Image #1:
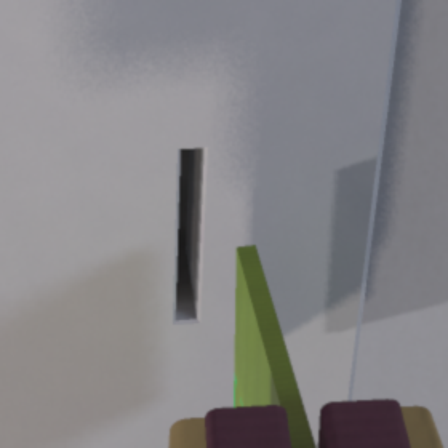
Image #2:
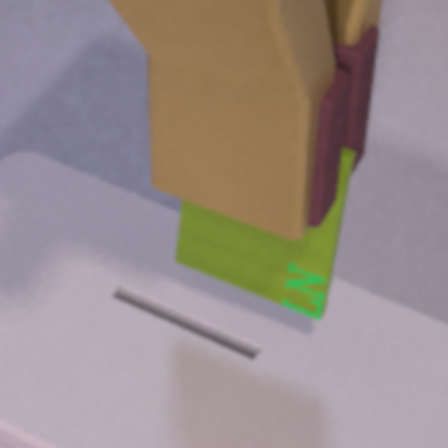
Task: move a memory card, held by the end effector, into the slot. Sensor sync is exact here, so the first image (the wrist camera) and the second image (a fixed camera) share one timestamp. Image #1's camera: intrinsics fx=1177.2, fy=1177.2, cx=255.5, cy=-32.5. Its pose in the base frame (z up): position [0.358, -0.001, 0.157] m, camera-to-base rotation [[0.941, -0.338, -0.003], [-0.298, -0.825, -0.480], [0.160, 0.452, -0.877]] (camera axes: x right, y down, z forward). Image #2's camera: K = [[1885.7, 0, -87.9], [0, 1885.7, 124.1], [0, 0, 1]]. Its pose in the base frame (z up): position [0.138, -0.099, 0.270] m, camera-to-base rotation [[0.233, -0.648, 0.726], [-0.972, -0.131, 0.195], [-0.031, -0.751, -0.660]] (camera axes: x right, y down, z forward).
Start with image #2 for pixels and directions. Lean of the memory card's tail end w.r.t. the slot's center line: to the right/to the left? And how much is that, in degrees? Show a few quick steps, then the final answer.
Leading end at [248, 287]
10 mm back along its center line: [255, 239]
If it were straight, that would be at [254, 241]
The difference has a component of 1.2 px to the right
At about 6.82 px/mm, that's 1.2 / 6.82 = 0.2 mm
Its tail end leans asin(0.2 / 10) = 1° that way, so its leading end points to the left
So: 1 degree right
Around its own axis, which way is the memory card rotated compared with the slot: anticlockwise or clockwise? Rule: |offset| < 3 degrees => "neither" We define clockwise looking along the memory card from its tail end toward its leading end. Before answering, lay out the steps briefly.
Across its leading end, its midline runs from [177, 258] to [322, 317]
Matched to the slot, that would run from [178, 257] to [321, 318]
So it's rolled about 2° anticlockwise
So: neither
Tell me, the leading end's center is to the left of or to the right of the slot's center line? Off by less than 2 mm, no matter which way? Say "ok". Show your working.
Leading end at [248, 287], slot at [185, 320]
Gap along the axis ≈ 6.7 mm
Pushed straight in, it lands at [245, 317]
Its miss has a component of 59.0 px to the right
Scale that way ≈ 6.55 px/mm
Offset = 59.0 / 6.55 = 9.0 mm
So: Right
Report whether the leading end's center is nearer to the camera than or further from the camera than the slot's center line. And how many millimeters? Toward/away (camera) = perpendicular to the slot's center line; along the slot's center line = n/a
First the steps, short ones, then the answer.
Image #2: leading end at [248, 287], slot at [185, 320]
Image #1: leading end at [243, 328], slot at [189, 239]
Let g be the gap along the axis, d the offset away from image #2's camera, and s the offset to the right in image #2
s ≈ 9.0 mm
In image #2 it looks 6.1 mm out along the axis: 0.68 g + 0.73 d - 0.02 s = 6.1
In image #1 it looks 4.3 mm across the axis (right is positive): 0.97 d + 0.24 s = 4.3
Solving: g = 6.9 mm, d = 2.2 mm
So: 2.2 mm further
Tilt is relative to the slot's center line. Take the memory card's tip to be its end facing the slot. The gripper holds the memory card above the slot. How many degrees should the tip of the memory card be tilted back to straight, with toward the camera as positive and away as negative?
-2°
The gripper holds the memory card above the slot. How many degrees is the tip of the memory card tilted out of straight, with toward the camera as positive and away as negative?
+2°
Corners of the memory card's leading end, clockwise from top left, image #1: [235, 245], [255, 243], [250, 404], [233, 407]
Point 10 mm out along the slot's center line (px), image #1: [200, 301]
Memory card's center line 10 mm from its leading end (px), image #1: [261, 398]
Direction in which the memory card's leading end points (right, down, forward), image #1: [-0.20, -0.45, 0.87]
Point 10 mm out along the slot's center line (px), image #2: [189, 275]
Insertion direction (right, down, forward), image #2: [0.03, 0.75, 0.66]
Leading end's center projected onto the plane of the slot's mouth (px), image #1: [235, 287]
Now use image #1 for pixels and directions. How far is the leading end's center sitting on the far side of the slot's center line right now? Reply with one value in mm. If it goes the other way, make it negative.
8.3
